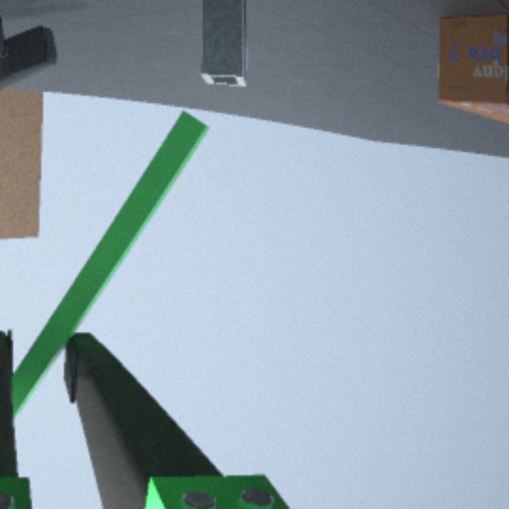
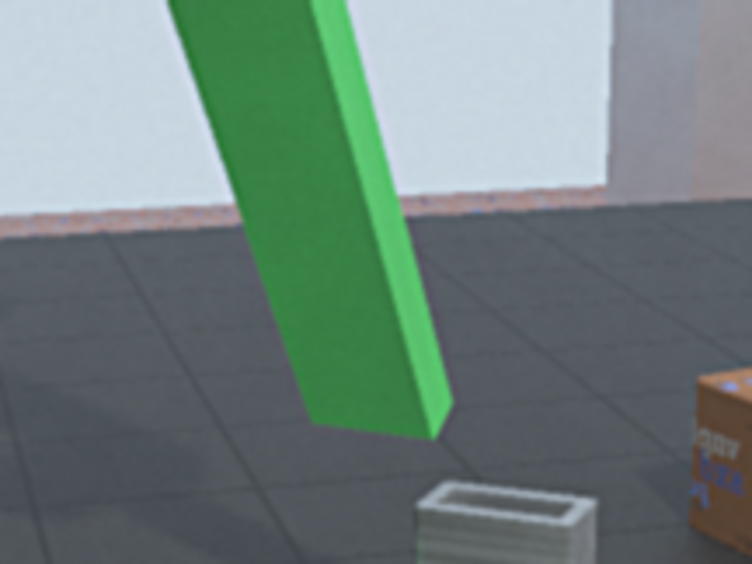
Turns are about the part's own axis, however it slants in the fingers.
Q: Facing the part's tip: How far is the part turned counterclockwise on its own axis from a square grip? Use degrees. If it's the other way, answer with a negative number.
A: -24
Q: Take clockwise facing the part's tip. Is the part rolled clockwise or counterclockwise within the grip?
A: Clockwise
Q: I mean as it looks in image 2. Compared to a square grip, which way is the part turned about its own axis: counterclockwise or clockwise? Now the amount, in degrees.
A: Counterclockwise, 24 deg
